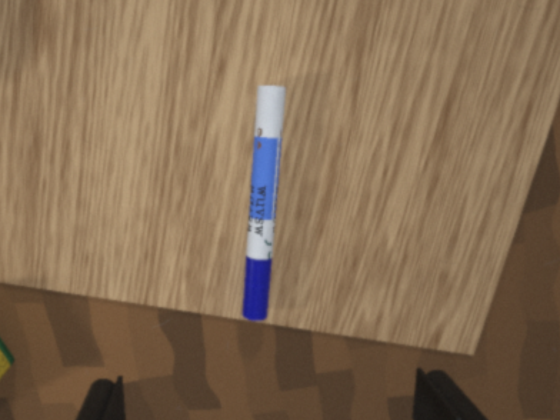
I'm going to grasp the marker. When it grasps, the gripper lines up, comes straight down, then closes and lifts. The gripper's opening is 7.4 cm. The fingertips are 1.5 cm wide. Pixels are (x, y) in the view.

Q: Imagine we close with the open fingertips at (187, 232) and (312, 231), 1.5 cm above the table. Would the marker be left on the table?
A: Yes.
